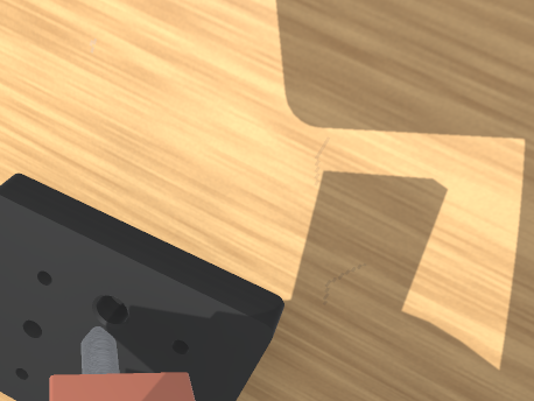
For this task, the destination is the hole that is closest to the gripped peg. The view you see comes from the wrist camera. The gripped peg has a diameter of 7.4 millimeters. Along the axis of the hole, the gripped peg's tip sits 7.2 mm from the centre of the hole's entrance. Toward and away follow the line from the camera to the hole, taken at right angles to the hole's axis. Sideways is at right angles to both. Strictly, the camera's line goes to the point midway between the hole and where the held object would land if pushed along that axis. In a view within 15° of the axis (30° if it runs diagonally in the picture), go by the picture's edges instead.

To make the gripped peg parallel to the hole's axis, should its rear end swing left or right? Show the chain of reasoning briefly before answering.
Tip at x=97, y=330
10 mm back along its center line: x=100, y=364
If it were straight, that would be at x=76, y=359
The difference has a component of 21.5 px right
At about 4.95 px/mm, that's 21.5 / 4.95 = 4.3 mm
Its rear end leans asin(4.3 / 10) = 25° that way, so its tip points left
Answer: Left
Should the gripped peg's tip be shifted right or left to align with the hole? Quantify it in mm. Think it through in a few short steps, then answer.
Tip at x=97, y=330, hole at x=110, y=311
Gap along the axis ≈ 7.2 mm
Pushed straight in, it lands at x=111, y=312
Its miss has a component of 0.4 px right
Scale that way ≈ 4.5 px/mm
Offset = 0.4 / 4.5 = 0.1 mm
Answer: Left, 0.1 mm
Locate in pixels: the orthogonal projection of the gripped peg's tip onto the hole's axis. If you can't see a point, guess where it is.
x=97, y=330
